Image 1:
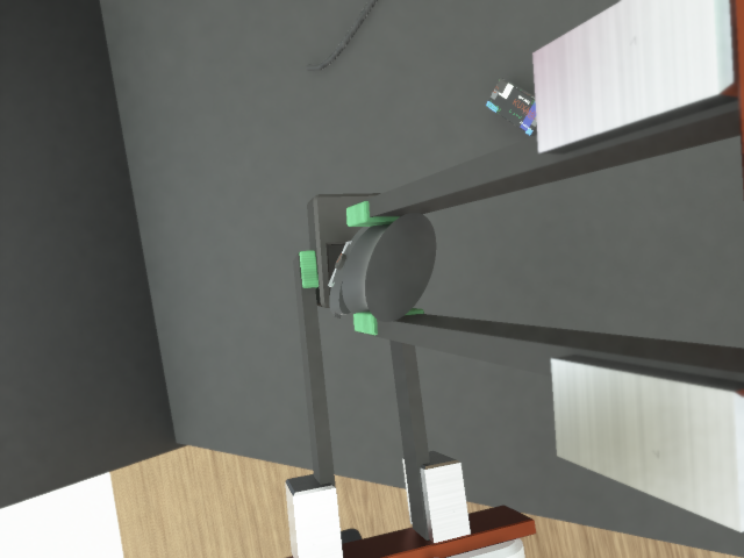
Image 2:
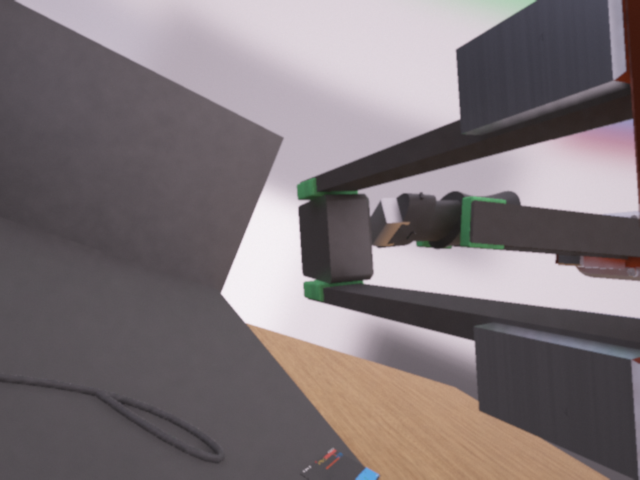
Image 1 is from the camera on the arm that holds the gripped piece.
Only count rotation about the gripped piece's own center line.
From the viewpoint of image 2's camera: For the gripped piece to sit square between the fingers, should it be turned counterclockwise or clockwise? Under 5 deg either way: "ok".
clockwise
